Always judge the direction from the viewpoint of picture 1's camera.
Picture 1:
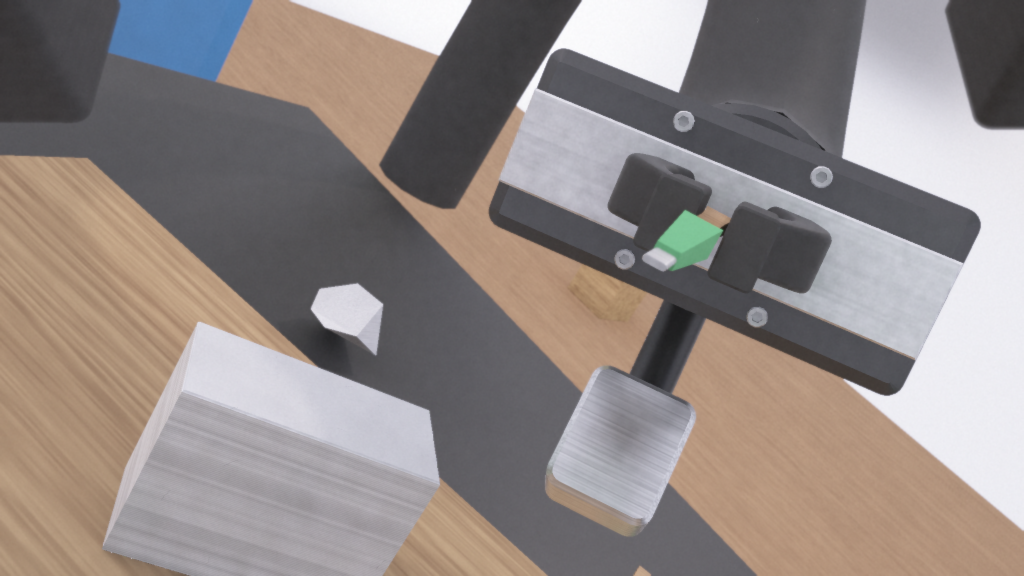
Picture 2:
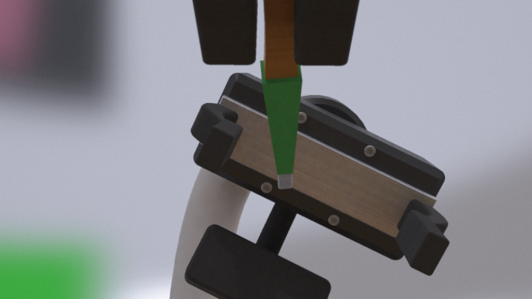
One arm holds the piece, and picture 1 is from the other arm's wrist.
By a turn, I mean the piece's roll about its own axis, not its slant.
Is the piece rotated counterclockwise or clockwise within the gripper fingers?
Clockwise
